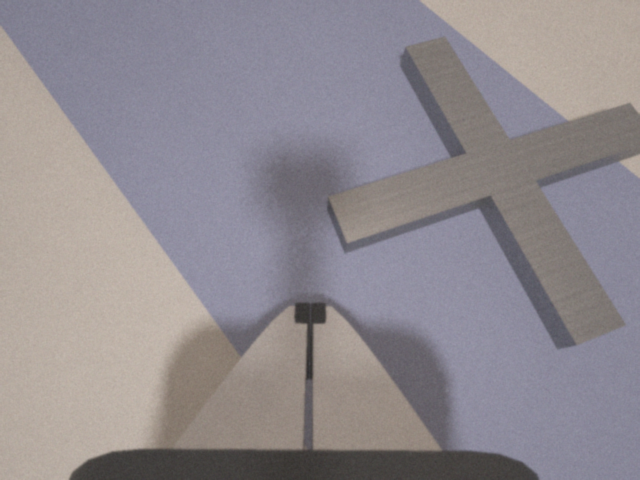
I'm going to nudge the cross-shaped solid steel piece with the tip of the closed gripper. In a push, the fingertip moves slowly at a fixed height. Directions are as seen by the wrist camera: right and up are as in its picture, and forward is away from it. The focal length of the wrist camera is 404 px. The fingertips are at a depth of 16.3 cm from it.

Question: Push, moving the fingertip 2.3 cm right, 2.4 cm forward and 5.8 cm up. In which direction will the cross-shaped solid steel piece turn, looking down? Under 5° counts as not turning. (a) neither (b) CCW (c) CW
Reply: c

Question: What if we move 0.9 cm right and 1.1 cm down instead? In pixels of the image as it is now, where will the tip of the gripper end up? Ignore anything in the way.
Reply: [331, 341]

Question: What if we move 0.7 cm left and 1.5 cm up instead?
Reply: [292, 276]

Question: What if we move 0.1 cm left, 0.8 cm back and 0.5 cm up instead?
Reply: [306, 304]

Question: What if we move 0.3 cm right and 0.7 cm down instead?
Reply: [317, 330]

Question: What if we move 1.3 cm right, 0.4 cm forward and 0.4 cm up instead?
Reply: [342, 301]
